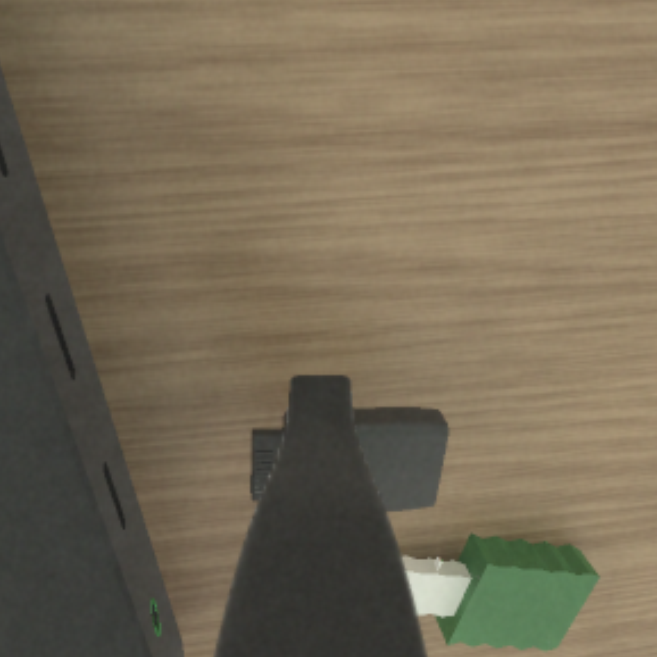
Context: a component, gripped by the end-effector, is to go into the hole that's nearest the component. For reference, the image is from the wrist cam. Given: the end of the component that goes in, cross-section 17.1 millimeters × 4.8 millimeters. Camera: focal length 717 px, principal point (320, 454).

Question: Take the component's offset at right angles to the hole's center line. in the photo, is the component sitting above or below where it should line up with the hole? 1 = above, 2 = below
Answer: 1

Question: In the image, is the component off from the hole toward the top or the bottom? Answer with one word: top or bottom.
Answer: top

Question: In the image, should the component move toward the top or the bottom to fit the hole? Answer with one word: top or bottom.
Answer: bottom

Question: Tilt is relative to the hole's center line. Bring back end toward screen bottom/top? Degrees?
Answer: Toward screen top, 8.4°

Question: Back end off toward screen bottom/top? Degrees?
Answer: Toward screen bottom, 8.4°

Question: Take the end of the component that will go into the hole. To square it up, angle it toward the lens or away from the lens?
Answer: Away from the lens

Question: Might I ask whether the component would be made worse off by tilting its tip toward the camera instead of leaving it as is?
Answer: Yes
